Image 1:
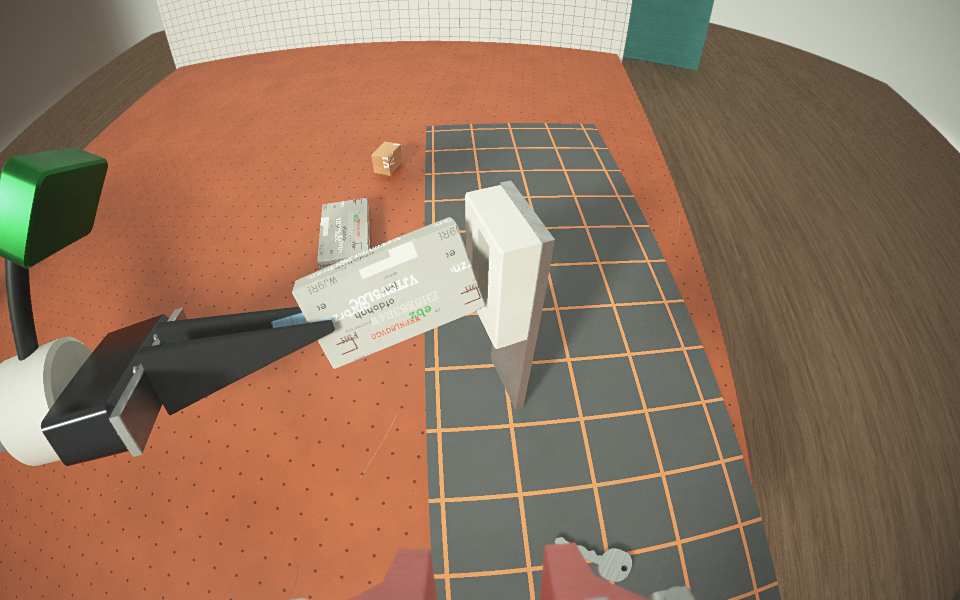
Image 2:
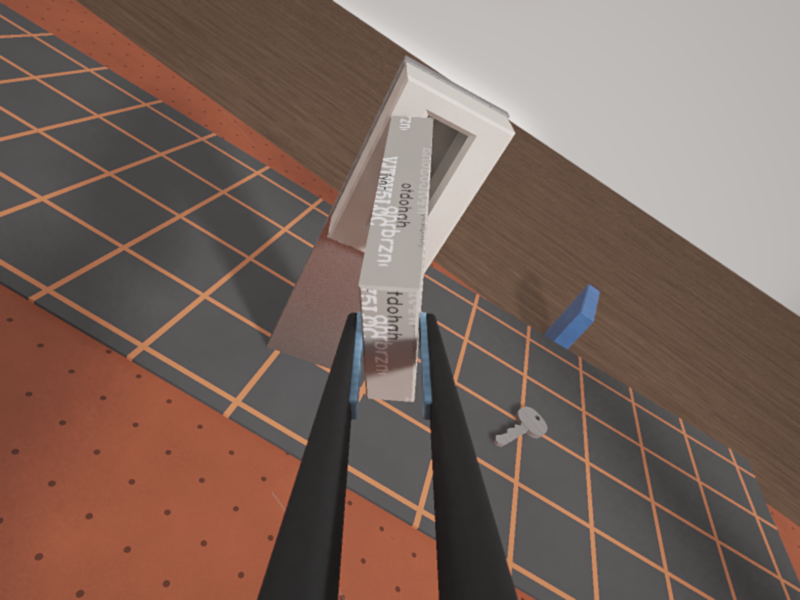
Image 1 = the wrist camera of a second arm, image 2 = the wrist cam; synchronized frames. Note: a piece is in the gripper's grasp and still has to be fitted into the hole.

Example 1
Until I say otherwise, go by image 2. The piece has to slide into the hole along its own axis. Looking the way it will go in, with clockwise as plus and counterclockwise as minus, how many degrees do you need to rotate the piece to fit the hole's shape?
+26°

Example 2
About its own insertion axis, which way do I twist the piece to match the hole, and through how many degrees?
Clockwise, through 26 degrees.

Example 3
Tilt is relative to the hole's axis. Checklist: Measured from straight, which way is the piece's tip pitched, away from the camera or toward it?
The tip is pitched 8° toward the camera.

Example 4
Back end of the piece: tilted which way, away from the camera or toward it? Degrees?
Away from the camera, 8°

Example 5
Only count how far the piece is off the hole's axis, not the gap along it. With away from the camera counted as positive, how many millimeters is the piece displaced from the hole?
-5.5 mm

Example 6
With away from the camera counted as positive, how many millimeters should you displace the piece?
5.5 mm

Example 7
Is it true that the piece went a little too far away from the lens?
No

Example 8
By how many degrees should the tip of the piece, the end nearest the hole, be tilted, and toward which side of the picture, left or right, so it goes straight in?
6° to the left

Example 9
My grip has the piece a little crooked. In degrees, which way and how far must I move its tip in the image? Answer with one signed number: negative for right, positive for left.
6°

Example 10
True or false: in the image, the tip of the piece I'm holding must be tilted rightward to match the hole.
False

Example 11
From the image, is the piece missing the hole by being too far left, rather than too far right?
Yes
